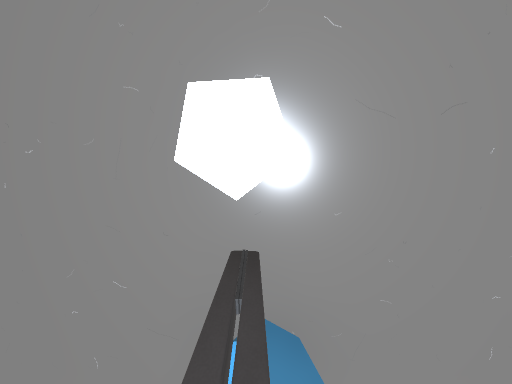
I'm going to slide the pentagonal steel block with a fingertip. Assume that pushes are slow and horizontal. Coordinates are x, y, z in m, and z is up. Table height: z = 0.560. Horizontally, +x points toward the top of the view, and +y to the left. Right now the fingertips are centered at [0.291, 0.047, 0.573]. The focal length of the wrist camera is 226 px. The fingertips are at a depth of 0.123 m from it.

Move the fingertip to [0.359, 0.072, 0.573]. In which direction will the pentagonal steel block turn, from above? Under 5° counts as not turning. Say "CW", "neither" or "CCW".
CW

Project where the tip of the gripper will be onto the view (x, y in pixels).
[191, 127]

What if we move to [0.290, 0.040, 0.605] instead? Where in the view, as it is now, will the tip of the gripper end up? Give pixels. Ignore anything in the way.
[255, 302]

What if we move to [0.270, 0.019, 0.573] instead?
[294, 291]
